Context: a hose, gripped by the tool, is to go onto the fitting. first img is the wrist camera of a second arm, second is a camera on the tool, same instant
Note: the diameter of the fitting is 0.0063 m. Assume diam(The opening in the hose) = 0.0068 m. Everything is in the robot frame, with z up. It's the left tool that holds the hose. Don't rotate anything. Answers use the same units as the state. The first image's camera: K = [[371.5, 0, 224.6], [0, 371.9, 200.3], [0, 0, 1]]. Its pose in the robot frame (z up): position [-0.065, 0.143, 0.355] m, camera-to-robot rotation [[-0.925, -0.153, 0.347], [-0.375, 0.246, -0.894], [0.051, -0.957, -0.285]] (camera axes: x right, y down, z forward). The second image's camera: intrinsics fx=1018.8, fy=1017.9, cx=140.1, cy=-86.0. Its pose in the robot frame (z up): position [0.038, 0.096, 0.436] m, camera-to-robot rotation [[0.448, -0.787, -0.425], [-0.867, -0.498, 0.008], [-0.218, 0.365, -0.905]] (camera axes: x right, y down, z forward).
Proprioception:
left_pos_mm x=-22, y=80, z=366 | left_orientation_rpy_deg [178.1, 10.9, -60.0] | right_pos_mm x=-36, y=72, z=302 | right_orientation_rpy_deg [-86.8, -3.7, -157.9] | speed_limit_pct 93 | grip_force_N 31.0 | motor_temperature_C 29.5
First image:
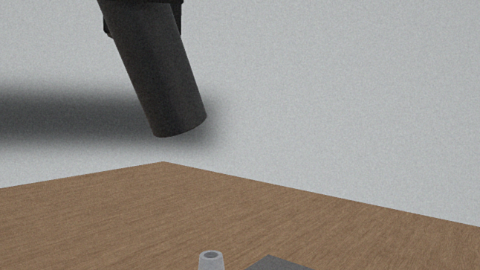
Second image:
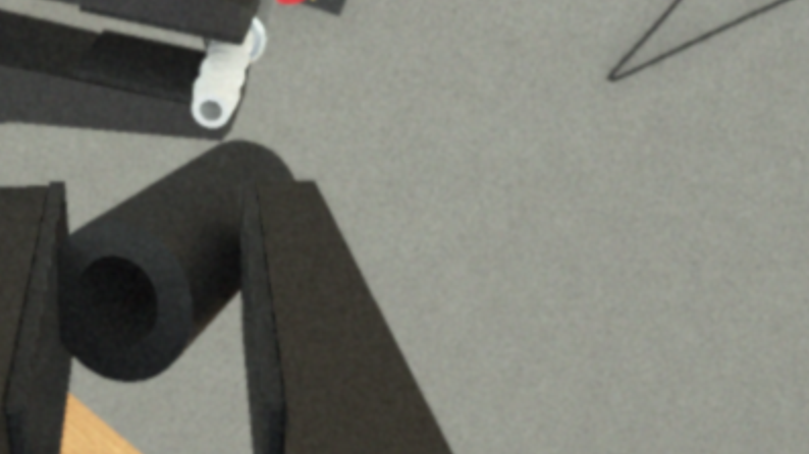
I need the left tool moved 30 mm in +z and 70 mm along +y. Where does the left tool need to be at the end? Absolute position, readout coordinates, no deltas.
x=-22, y=150, z=396
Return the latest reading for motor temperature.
29.5 C
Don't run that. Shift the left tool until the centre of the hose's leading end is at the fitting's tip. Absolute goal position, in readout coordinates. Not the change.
x=-32, y=83, z=339
